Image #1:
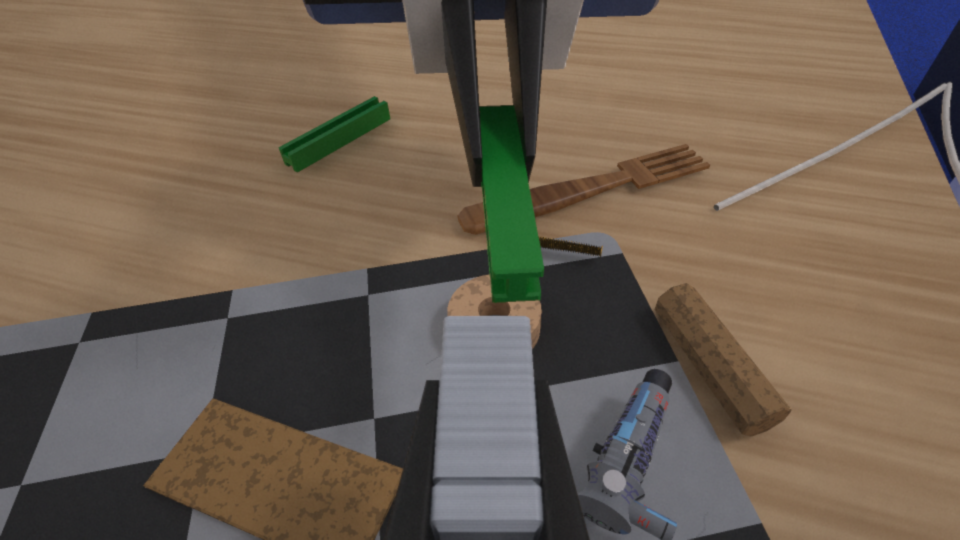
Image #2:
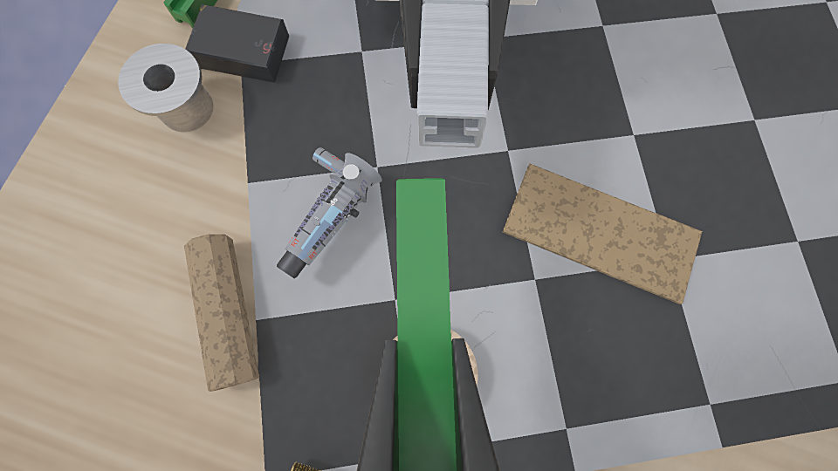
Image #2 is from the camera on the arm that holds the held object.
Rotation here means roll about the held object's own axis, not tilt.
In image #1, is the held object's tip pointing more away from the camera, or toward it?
toward
